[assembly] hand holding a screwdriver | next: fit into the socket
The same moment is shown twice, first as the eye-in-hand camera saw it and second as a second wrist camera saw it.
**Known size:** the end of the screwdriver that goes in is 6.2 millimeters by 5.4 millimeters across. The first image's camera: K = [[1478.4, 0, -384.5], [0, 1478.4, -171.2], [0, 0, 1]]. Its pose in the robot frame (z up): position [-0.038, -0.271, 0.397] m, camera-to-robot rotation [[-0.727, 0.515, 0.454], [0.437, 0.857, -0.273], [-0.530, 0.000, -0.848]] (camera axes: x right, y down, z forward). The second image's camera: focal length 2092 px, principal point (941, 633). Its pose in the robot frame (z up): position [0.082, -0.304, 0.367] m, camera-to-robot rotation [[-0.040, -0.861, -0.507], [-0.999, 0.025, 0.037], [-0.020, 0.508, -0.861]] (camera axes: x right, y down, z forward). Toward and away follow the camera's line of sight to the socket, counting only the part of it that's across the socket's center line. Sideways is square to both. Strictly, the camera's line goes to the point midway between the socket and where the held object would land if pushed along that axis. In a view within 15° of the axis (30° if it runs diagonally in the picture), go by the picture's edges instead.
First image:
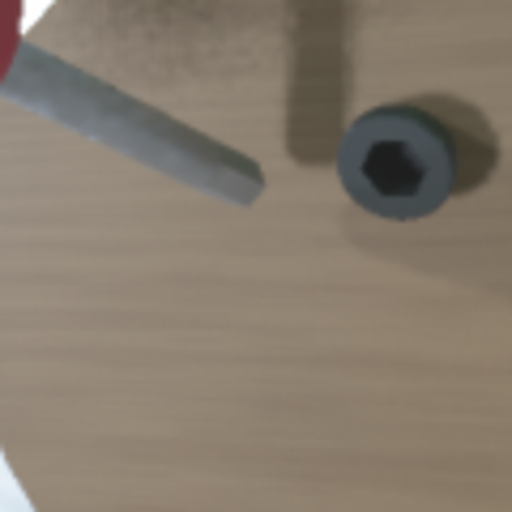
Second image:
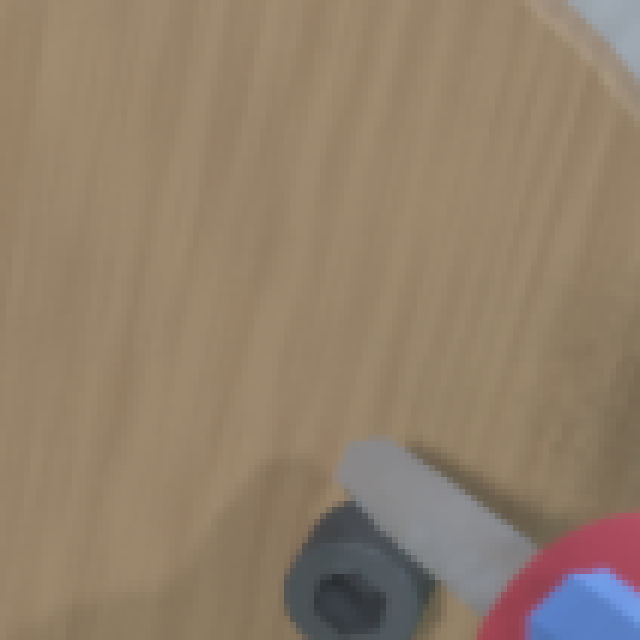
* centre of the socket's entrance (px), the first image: (394, 168)
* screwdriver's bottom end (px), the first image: (243, 183)
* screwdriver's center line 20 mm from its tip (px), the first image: (142, 133)
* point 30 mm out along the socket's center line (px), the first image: (367, 229)
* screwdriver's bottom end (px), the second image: (370, 469)
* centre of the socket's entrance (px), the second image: (350, 604)
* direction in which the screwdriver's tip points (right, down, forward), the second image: [-0.52, -0.30, 0.80]
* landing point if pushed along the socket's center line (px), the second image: (381, 450)
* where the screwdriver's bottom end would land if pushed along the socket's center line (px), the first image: (248, 177)

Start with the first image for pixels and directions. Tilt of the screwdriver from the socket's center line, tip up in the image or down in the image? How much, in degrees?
down, 23.4 degrees

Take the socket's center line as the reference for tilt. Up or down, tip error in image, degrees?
Down 23.4°

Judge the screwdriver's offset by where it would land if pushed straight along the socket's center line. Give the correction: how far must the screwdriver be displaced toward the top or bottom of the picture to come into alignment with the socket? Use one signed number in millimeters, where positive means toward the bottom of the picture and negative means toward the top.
-2.9 mm

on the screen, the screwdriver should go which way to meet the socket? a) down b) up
b

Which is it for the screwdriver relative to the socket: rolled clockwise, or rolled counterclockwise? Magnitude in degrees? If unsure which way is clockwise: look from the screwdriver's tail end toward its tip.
clockwise, 11.3 degrees

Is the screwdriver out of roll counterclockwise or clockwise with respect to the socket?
clockwise

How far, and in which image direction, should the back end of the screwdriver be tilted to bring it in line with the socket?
22.5° to the right

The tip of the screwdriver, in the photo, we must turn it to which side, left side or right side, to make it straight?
left

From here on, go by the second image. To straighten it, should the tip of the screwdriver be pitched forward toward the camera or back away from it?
The tip should be pitched forward toward the camera.

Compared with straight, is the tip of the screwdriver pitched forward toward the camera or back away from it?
The tip is pitched back away from the camera.
